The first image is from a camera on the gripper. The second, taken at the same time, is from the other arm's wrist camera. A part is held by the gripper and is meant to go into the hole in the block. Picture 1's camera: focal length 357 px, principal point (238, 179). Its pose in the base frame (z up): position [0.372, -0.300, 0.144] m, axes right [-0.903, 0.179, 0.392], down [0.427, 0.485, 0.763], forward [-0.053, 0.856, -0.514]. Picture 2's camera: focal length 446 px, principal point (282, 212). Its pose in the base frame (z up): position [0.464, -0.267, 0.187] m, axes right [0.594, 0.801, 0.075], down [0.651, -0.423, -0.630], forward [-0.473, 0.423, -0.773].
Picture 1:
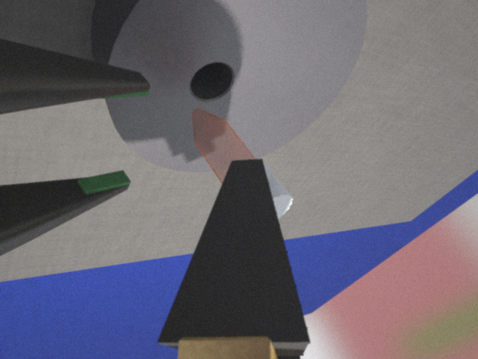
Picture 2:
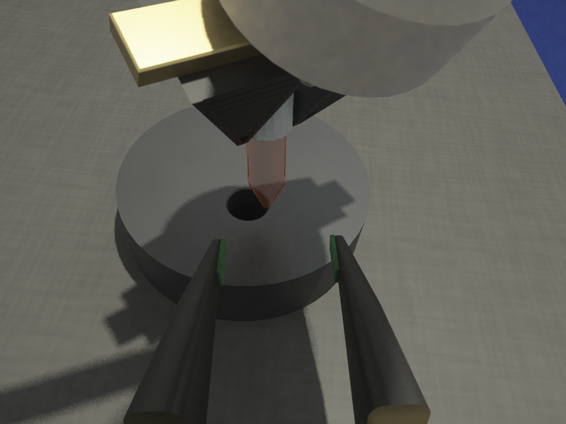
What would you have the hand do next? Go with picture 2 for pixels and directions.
Swing the part's back end 3 degrees right and 7 degrees to the near side, pivoting on its tip. Move the part 8.3 mm left and 8.3 mm to the far side. Then guide it straight in.
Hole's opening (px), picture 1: (212, 82)
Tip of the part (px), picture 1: (196, 112)
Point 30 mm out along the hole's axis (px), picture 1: (240, 132)
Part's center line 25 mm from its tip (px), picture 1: (226, 153)
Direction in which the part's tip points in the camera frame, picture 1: [-0.51, -0.72, 0.48]
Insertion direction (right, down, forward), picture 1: [-0.39, -0.76, 0.51]
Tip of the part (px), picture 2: (266, 204)
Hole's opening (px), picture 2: (247, 203)
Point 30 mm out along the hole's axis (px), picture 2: (248, 155)
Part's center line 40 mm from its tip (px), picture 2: (266, 125)
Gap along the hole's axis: 9.4 mm
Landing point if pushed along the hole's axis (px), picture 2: (265, 218)
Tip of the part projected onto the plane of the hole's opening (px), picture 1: (188, 97)
